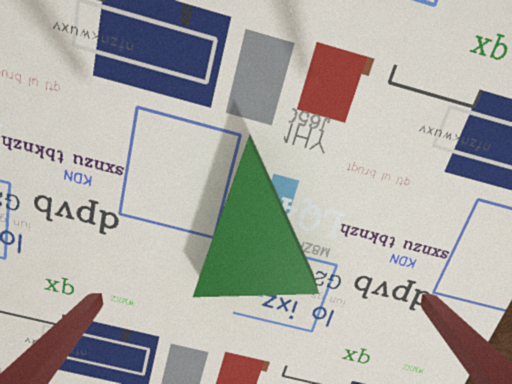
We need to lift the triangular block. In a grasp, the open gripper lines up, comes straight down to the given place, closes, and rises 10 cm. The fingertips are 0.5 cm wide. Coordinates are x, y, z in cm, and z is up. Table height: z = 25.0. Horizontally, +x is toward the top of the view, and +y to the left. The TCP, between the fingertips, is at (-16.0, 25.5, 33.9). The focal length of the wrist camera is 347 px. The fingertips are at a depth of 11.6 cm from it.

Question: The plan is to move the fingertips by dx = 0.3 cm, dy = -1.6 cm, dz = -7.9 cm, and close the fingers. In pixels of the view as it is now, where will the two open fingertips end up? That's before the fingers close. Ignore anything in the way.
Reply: (193, 211) and (387, 211)

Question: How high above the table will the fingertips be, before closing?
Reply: 1.1 cm

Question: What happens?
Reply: It's held firmly, and lifts cleanly.

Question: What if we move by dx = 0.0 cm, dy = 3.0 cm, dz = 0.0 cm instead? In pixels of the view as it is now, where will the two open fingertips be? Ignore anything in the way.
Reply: (15, 297) and (331, 298)

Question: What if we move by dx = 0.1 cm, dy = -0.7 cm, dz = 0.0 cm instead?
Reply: (122, 296) and (441, 297)

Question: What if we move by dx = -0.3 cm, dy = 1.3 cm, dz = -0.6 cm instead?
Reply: (75, 295) and (375, 295)

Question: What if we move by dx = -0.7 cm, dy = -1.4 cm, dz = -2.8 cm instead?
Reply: (166, 273) and (422, 274)

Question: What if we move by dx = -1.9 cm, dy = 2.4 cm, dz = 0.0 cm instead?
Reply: (42, 346) and (344, 347)

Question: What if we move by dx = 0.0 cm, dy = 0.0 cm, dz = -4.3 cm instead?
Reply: (144, 242) and (378, 243)

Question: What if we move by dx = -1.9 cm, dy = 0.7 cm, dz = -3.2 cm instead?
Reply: (124, 293) and (367, 294)
